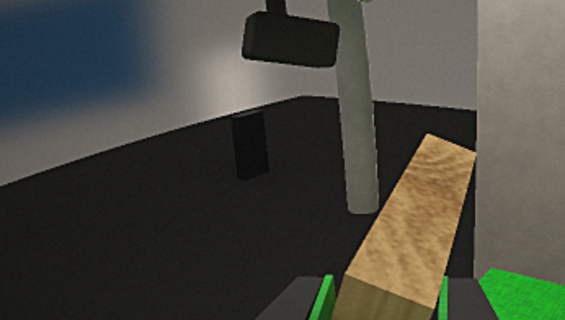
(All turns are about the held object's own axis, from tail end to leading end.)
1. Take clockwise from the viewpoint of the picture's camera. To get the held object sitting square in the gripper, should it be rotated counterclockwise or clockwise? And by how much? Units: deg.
counterclockwise, 21°
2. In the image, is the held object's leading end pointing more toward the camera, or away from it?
away
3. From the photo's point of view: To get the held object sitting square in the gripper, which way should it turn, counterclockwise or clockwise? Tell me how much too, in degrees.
counterclockwise, 21°
